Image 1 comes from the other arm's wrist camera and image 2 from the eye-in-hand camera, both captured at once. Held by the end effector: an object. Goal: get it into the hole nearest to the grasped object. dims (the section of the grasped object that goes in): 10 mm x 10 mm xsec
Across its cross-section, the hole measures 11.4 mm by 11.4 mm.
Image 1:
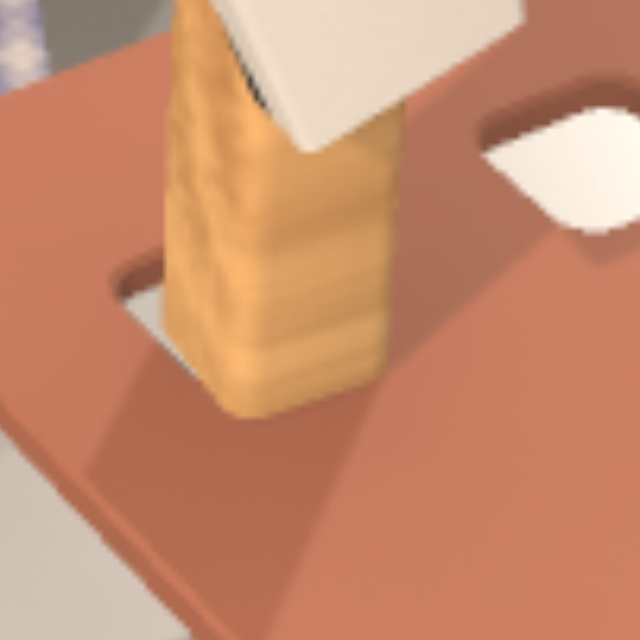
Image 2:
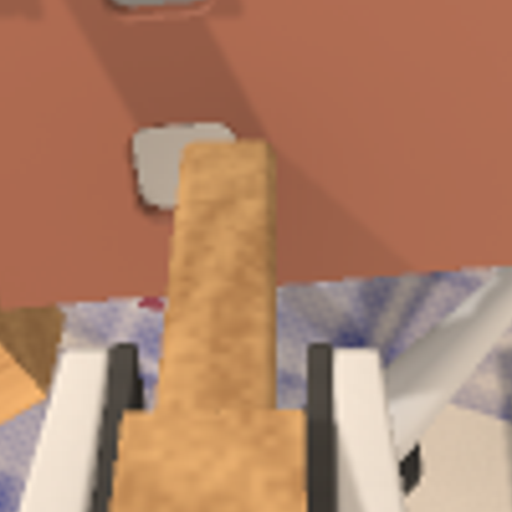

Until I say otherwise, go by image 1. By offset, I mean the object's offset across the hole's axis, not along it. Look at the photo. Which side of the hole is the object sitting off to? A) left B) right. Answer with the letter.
B
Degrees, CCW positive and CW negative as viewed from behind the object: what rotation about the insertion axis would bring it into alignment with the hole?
5.9°
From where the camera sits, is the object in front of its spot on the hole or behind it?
in front
